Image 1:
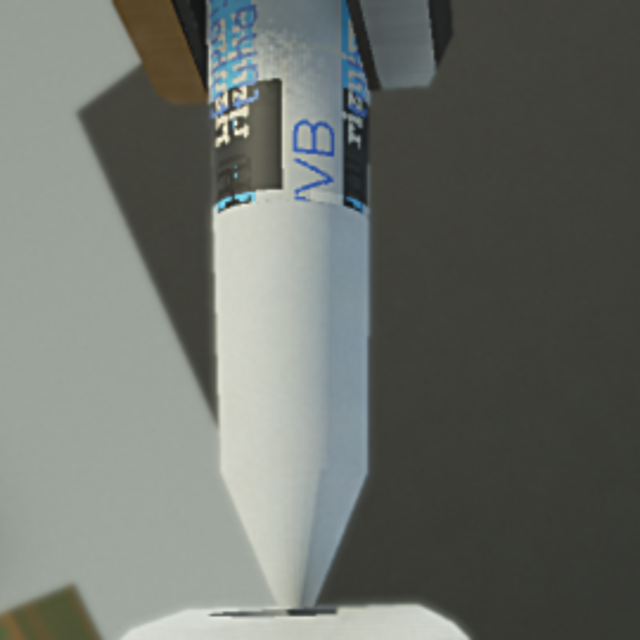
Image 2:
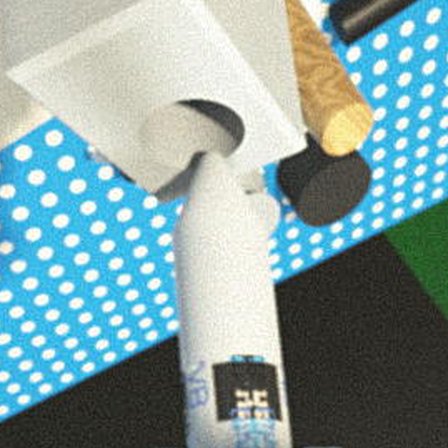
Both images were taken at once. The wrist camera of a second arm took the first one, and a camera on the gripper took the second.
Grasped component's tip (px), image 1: [295, 607]
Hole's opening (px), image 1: [289, 612]
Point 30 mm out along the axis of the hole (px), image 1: [279, 294]
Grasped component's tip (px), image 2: [211, 159]
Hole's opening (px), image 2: [192, 135]
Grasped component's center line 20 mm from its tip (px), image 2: [222, 269]
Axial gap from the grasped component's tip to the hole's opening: 0.2 mm
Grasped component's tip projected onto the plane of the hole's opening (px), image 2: [211, 158]
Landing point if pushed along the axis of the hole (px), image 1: [295, 609]

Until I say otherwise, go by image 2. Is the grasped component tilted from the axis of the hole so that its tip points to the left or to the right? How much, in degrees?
1° right

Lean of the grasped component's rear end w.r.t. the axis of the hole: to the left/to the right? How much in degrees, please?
1° left

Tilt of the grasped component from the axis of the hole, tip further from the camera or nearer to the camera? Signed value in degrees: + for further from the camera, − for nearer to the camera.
0

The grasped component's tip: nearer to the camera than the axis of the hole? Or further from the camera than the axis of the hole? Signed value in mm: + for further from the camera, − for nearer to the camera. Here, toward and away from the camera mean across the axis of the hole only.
6.5

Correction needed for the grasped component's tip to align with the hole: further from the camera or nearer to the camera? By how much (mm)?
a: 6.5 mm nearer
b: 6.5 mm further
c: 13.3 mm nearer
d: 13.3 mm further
a

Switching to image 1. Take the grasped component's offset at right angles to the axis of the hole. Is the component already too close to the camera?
No

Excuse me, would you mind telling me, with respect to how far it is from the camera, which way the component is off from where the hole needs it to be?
Too far from the camera

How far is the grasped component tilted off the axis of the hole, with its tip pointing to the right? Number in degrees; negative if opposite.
-1

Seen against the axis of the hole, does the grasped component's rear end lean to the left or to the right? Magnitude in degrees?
1° right

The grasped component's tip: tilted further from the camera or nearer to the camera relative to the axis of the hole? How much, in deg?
1° further
